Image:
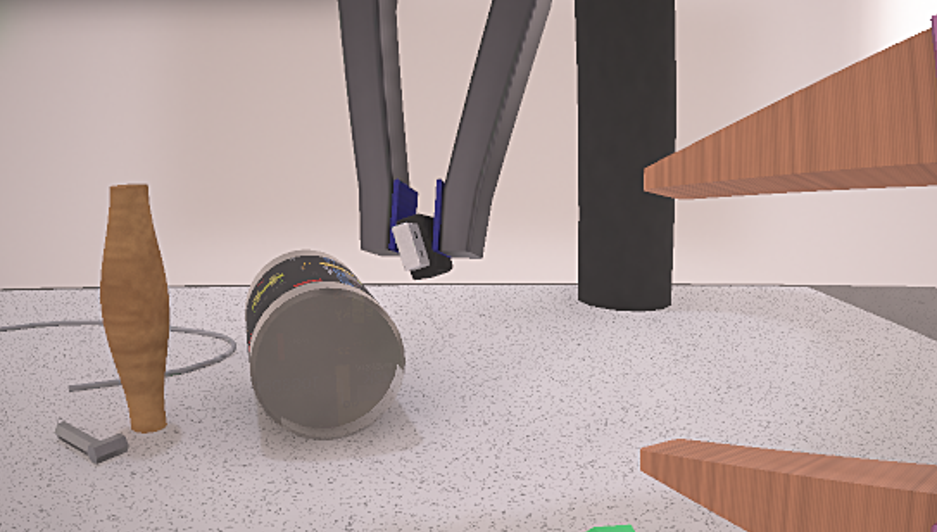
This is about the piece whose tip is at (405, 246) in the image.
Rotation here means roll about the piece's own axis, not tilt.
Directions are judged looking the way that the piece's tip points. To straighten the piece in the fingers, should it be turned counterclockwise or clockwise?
Counterclockwise
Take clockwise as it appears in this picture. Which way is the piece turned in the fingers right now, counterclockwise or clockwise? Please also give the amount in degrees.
19° counterclockwise
